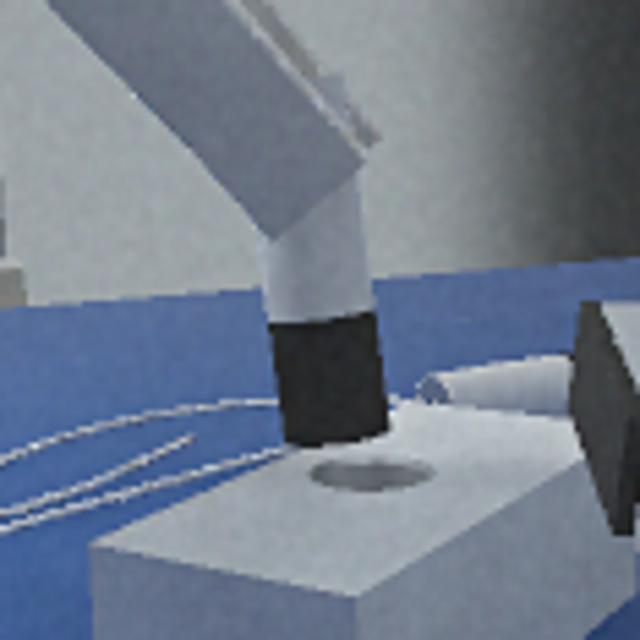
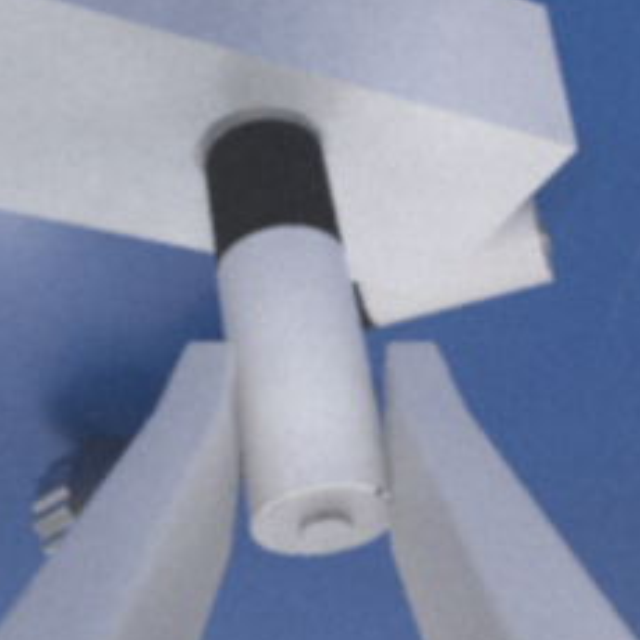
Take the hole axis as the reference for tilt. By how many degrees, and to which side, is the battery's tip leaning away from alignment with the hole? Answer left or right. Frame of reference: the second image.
4 degrees, left

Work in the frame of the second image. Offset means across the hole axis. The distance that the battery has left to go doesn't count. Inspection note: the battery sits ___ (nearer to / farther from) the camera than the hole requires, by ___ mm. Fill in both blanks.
Nearer to, 6.5 mm

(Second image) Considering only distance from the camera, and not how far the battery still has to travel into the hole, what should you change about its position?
Move it farther from the camera

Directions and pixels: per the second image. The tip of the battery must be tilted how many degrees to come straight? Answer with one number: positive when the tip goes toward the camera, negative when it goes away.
+6°

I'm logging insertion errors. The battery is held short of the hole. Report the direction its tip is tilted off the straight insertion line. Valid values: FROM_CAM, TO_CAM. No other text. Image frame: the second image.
FROM_CAM
